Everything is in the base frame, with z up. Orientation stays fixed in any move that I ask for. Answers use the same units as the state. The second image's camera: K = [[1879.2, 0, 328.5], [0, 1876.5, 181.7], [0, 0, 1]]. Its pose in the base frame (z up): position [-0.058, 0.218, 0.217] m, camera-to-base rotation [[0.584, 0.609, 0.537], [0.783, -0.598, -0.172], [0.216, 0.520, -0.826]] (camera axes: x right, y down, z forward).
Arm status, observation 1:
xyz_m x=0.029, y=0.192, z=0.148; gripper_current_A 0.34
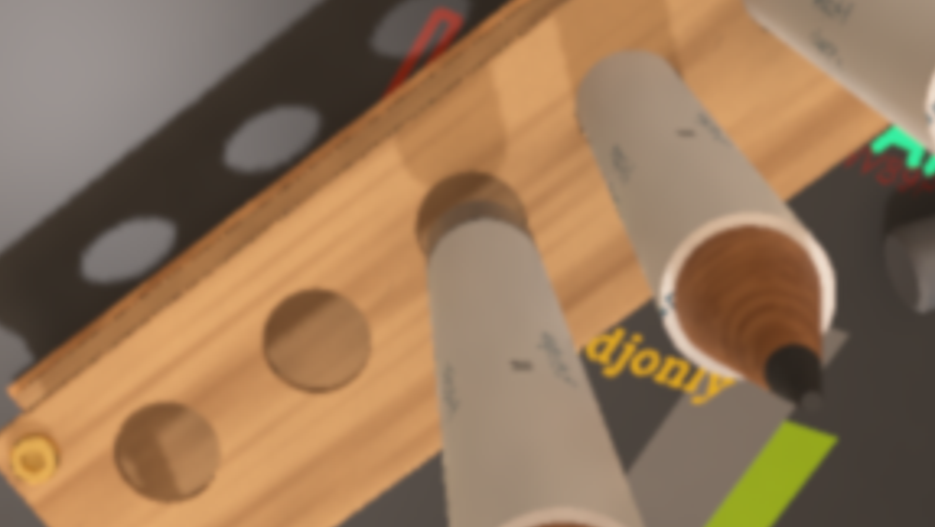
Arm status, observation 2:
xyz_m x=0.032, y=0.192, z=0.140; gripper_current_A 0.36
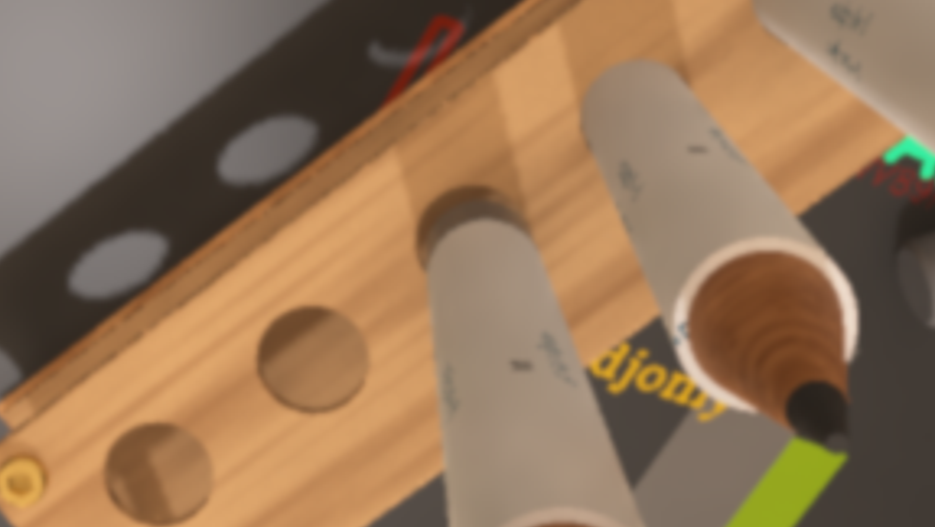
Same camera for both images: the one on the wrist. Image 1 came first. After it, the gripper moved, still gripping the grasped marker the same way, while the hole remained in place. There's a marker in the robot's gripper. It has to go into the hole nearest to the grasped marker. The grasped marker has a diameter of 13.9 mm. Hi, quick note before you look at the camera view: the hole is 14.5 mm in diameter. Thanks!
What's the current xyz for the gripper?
x=0.032, y=0.192, z=0.140
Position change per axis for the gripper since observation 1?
x=0.003, y=0.000, z=-0.008
